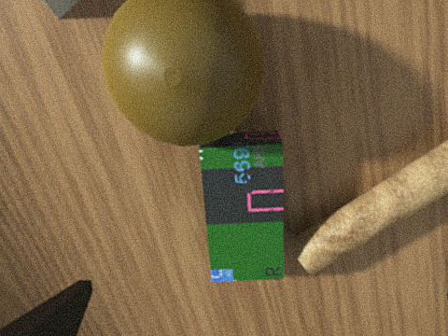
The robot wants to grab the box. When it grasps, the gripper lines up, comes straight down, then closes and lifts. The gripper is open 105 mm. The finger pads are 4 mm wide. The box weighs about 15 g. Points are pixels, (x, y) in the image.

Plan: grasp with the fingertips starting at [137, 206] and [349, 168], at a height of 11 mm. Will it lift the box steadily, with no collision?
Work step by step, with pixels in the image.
Way in: clear.
The fingers overlap it by 13 mm from their tips.
Width at the pads: 37 mm
Once gripped, the pads press on it about 5° from head-on.
Weight: about 15 g
Center of mass: [244, 207], 10 mm horizontally from the middle of where it's gripped
The pads can hold that.
Answer: Yes
